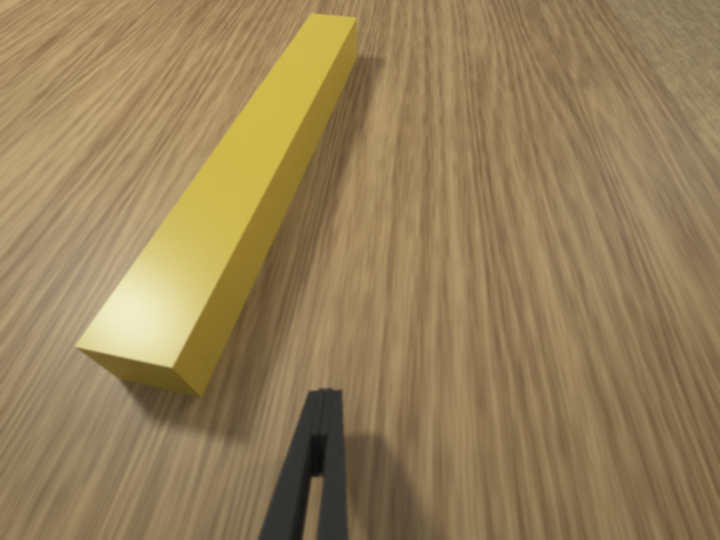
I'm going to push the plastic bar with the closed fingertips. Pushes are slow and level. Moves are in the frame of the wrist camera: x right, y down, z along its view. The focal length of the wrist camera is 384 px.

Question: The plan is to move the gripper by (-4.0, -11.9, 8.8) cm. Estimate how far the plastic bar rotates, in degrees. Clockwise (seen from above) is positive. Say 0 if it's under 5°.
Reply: 8
